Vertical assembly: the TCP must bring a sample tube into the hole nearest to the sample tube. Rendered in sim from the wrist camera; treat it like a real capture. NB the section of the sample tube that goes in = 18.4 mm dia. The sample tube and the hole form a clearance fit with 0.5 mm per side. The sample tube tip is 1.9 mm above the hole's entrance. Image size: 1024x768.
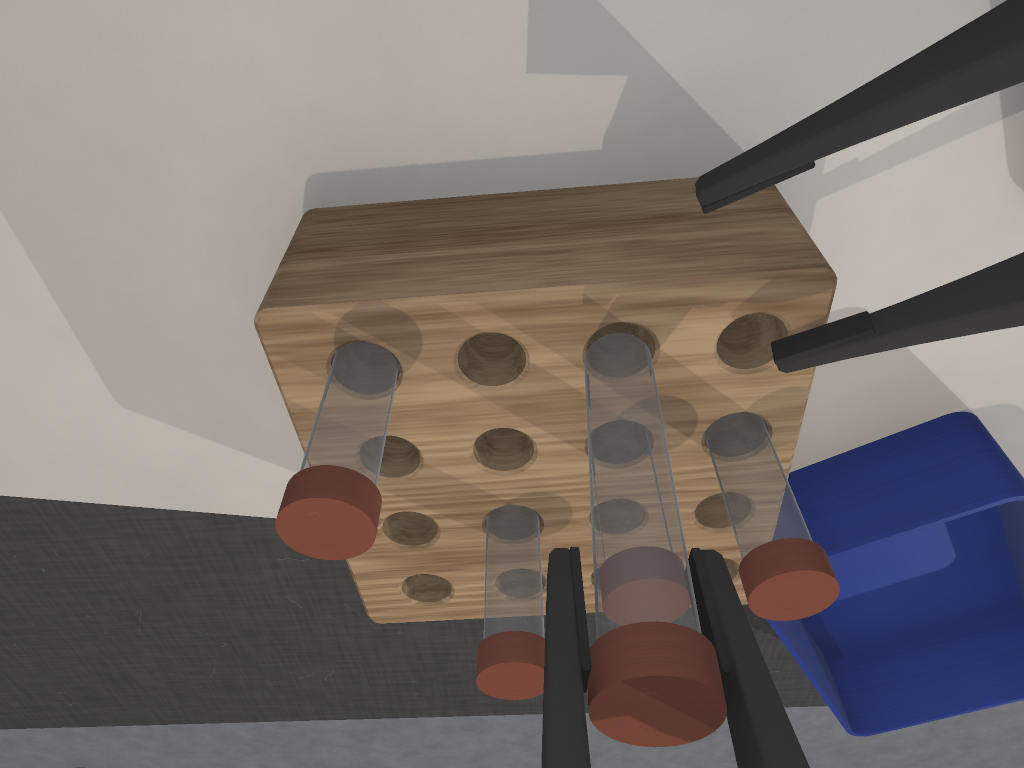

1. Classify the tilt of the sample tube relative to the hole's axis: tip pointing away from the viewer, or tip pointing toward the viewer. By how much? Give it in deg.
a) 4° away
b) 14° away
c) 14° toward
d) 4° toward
a

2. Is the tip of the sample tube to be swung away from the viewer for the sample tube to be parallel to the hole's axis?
no

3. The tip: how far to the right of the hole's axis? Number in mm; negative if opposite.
-1.3

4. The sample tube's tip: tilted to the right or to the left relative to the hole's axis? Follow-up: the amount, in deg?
right, 3°

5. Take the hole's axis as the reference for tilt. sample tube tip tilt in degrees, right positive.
3

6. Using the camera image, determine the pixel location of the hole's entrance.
(621, 353)

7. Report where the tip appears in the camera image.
(617, 359)

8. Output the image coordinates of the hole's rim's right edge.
(655, 346)

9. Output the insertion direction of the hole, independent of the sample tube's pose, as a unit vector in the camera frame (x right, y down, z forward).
[-0.01, -0.65, 0.76]

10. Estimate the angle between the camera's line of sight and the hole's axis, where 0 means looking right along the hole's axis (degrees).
39°

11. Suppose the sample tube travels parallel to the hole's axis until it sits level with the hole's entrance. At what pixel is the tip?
(616, 355)

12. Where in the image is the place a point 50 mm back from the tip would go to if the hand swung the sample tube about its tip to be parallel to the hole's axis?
(644, 498)
